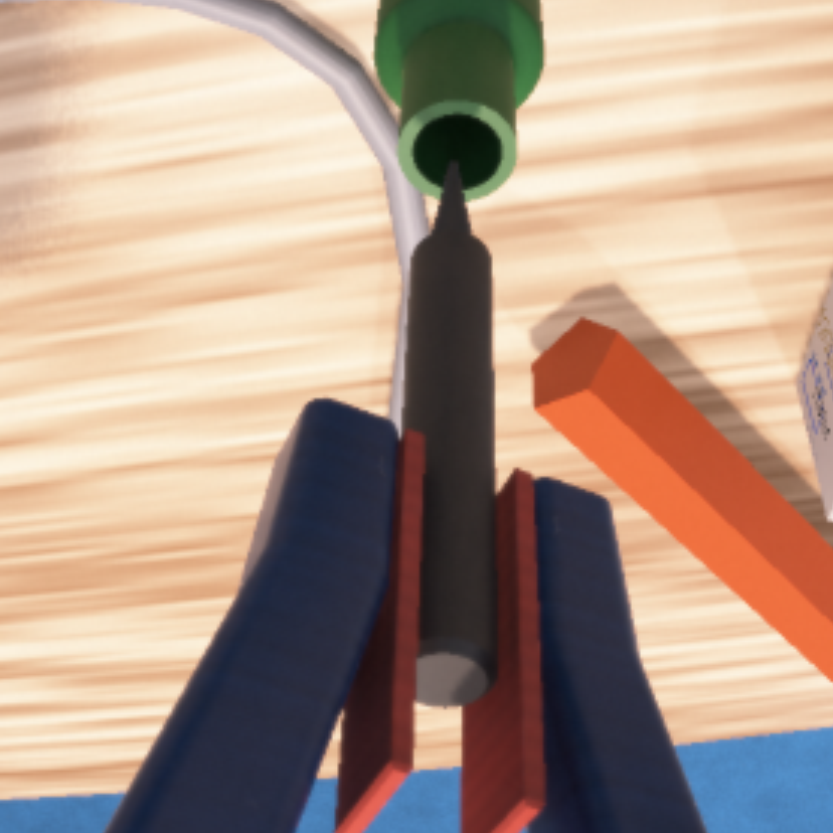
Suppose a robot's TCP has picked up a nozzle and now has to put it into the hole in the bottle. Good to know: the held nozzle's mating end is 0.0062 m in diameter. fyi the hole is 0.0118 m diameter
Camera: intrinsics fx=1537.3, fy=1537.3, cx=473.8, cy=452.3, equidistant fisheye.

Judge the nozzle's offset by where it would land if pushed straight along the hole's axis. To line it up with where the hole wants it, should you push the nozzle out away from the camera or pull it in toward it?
Pull in
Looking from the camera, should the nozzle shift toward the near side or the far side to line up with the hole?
Near side
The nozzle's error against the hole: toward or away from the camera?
Away
